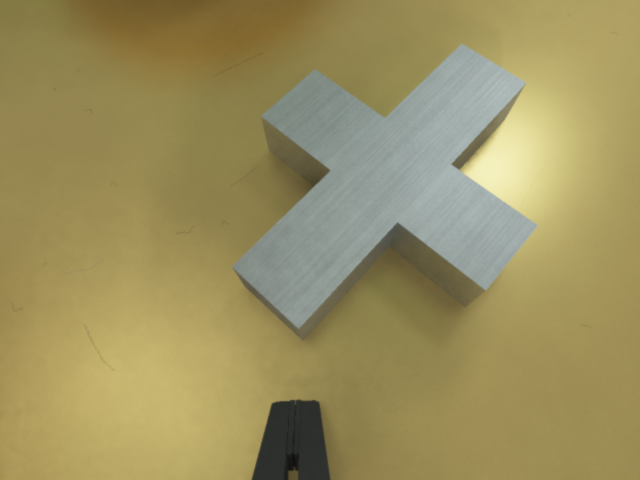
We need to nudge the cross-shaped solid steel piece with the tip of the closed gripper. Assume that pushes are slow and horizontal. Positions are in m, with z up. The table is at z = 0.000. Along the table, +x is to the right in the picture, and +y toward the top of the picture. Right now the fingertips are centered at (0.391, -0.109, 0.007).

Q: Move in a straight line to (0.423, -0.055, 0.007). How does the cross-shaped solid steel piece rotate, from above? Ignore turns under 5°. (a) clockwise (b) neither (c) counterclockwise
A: b

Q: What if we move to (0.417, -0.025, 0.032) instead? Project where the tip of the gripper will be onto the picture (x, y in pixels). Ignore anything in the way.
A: (380, 112)

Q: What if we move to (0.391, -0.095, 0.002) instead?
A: (298, 359)
